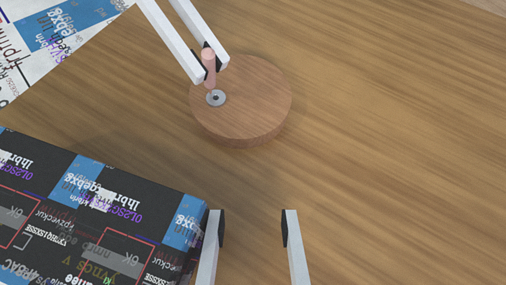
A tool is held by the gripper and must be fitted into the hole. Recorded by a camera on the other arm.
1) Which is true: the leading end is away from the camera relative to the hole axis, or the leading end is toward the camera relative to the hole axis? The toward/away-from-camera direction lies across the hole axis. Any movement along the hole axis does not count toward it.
Away

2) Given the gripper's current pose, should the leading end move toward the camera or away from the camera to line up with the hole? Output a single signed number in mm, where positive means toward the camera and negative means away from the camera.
3.4
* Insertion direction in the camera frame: [-0.04, 0.43, 0.90]
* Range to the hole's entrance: 19.9 cm

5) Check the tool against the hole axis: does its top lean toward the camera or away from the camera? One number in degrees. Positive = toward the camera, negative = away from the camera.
11

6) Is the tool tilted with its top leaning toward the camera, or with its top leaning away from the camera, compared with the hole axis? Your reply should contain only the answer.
Toward
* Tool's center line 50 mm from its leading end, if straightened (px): [201, 41]
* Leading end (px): [210, 94]
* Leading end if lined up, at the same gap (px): [215, 97]

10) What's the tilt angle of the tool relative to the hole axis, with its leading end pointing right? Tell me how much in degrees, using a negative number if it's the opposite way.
-3

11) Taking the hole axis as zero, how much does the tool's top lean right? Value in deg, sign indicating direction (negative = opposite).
3
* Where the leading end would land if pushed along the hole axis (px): [210, 94]
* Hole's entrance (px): [215, 97]
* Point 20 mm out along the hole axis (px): [213, 79]
